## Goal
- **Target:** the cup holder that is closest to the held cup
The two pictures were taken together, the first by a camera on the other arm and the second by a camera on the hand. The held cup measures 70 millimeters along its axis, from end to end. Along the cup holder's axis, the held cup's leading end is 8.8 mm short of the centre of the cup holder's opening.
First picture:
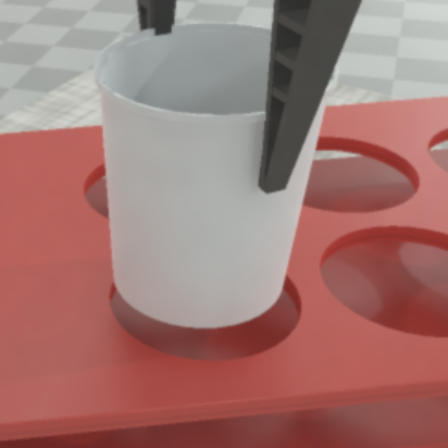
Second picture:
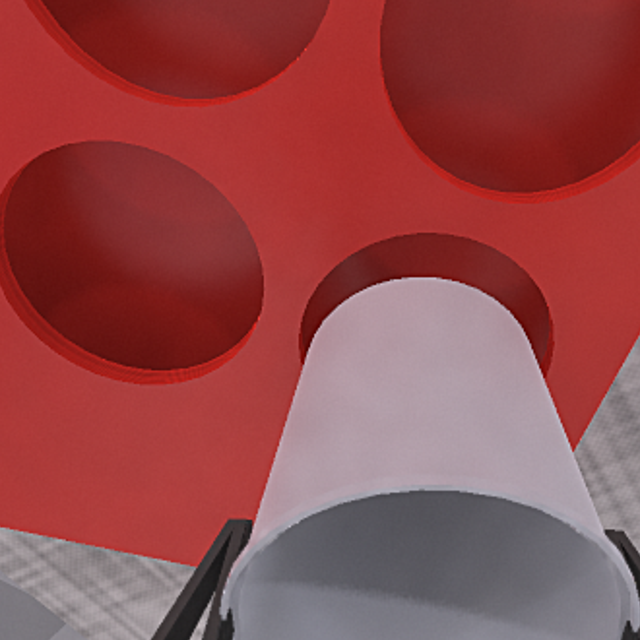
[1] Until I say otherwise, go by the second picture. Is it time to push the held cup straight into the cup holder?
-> Yes. It's lined up and straight, so push it straight in.
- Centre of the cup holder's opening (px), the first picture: (203, 296)
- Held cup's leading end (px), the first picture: (197, 274)
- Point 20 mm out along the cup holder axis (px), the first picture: (208, 246)
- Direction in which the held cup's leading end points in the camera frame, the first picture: [0.05, 0.78, 0.63]
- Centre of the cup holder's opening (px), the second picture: (425, 351)
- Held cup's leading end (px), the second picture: (419, 379)
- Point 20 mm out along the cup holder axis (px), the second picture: (428, 399)
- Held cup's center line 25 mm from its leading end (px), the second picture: (421, 448)
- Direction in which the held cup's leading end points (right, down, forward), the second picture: [0.02, -0.54, 0.84]
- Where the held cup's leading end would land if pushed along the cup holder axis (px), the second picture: (418, 358)
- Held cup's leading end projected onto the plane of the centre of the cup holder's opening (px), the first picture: (195, 295)
